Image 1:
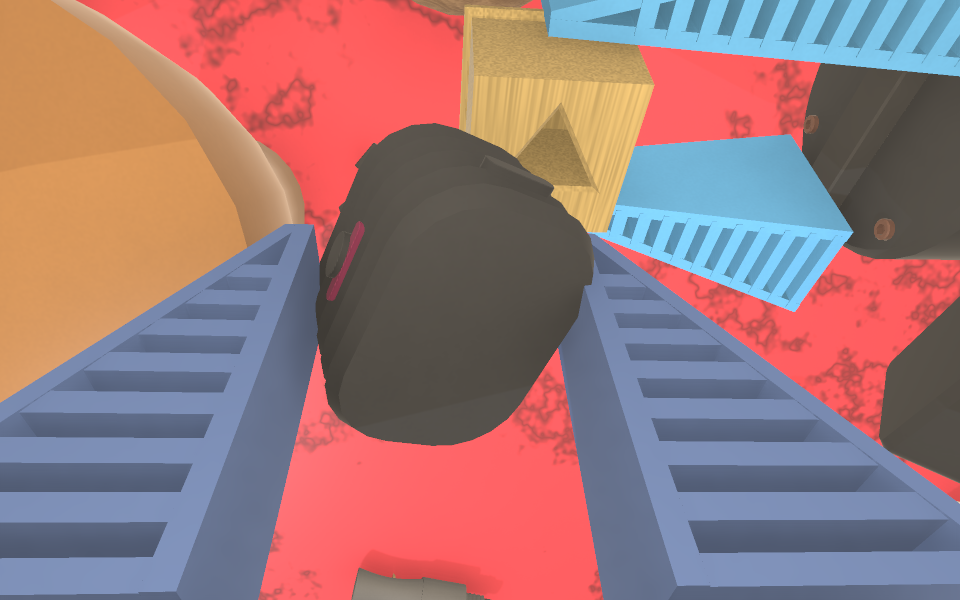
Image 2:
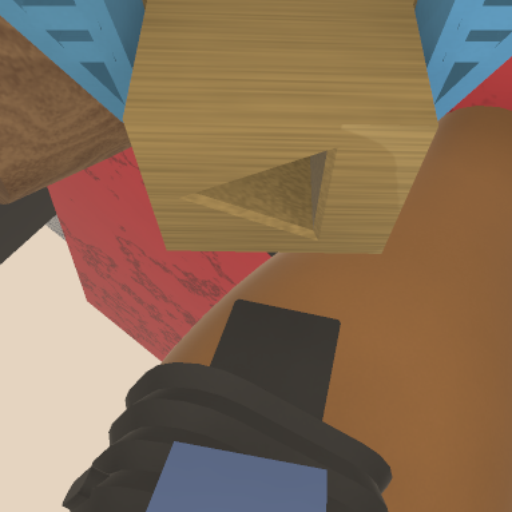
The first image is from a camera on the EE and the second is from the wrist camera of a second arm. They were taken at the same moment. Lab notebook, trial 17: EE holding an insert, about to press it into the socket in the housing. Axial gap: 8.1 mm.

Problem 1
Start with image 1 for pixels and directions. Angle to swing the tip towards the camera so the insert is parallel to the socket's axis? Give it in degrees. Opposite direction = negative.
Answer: +13.5
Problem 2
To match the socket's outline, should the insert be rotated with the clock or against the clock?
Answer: against
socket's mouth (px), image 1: (549, 164)
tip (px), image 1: (395, 195)
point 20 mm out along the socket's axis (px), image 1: (560, 233)
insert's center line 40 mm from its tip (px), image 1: (454, 317)
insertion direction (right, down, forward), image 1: [-0.03, -0.77, 0.64]
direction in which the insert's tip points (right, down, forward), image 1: [-0.32, -0.56, 0.77]
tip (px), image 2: (287, 326)
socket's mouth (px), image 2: (277, 199)
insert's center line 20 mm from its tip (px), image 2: (257, 430)
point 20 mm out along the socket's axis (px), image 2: (277, 339)
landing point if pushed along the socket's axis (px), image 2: (286, 285)
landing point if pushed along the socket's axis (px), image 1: (398, 169)
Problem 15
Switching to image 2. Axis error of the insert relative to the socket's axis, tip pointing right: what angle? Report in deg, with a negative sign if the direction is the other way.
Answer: +13.6
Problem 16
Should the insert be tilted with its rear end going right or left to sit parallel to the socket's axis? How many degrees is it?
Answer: right, 13.6°
